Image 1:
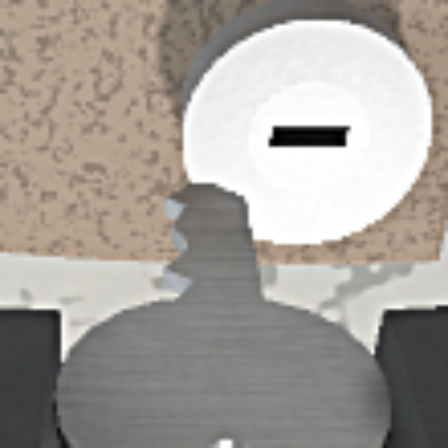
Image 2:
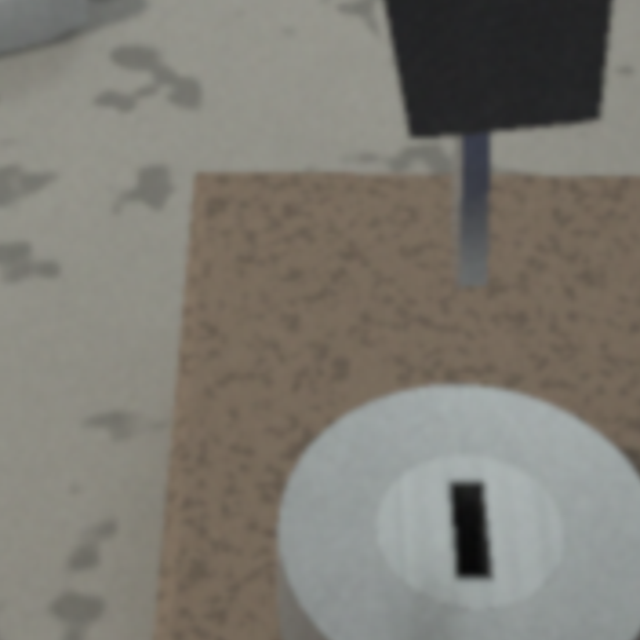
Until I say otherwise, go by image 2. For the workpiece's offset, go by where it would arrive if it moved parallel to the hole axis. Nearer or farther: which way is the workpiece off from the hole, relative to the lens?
Farther

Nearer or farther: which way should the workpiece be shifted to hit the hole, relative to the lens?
Nearer

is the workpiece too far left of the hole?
yes
